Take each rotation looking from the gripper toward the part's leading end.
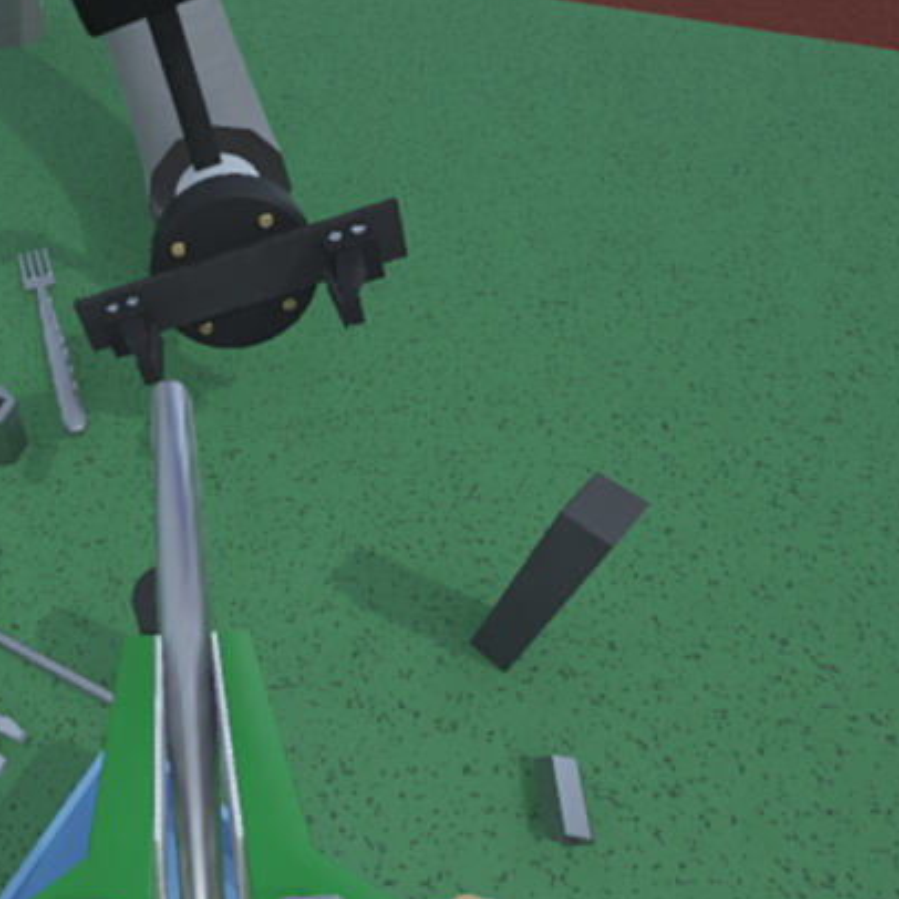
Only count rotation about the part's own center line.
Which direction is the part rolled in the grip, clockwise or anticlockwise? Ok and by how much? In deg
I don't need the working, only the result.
Anticlockwise, 15°
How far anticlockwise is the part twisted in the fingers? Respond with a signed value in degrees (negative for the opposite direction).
15
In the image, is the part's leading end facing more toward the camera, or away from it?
Away
